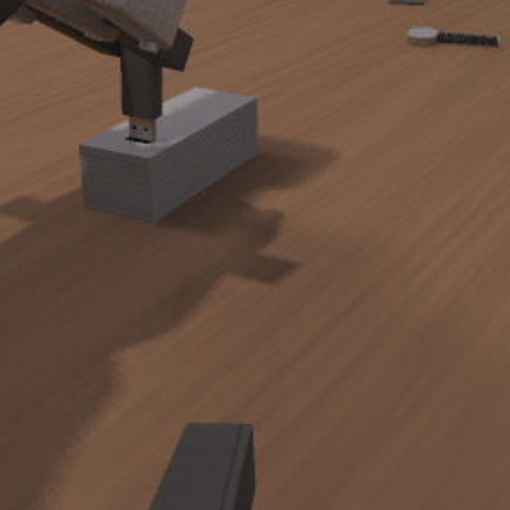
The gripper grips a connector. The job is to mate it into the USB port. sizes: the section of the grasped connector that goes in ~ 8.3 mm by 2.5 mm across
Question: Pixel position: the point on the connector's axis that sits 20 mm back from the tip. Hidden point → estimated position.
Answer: (141, 71)
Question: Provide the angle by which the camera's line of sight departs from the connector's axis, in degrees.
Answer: 68°
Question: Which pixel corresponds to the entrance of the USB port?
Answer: (138, 140)
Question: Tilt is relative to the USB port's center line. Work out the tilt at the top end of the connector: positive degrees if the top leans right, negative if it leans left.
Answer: +2°
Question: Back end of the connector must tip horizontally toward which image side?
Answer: Left
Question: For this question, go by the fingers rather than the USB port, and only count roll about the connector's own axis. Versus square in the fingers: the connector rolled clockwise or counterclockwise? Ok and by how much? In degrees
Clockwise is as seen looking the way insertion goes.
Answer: Hard to tell from this view: probably between 14° clockwise and 15° counterclockwise. I'd look again from closer, or from another side.
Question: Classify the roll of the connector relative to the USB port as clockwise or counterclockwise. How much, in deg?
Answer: Unclear from this view: somewhere between 0° and 29° counterclockwise. A closer look or another angle would help.
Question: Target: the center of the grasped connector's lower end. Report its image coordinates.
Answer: (142, 137)
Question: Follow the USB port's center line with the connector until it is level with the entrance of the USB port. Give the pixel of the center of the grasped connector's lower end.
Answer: (142, 141)
